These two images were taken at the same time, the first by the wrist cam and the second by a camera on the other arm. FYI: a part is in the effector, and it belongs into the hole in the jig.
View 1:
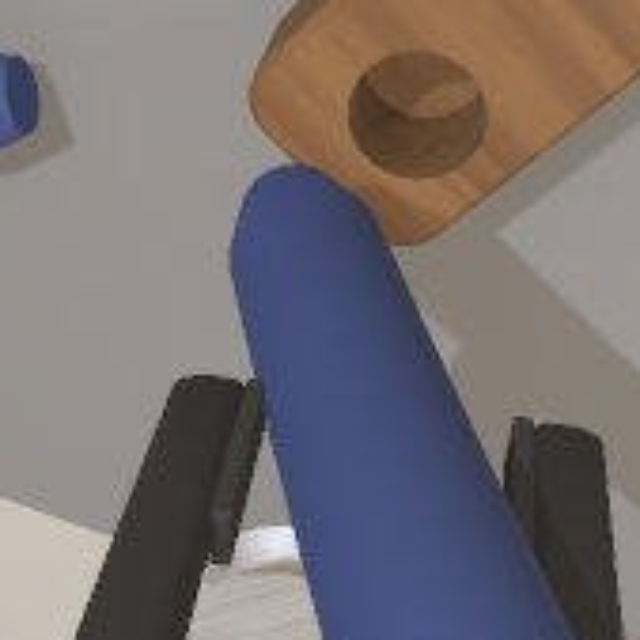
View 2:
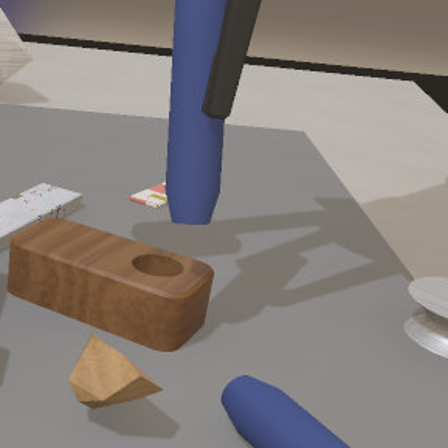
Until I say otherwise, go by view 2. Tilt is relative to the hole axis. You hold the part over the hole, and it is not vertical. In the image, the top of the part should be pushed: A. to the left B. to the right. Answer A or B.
B

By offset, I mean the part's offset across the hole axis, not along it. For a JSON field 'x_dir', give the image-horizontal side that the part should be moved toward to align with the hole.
left

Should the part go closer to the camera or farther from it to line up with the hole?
Farther

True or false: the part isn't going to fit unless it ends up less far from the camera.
False

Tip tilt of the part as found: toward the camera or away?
As found, the tip is tilted 16° toward the camera.
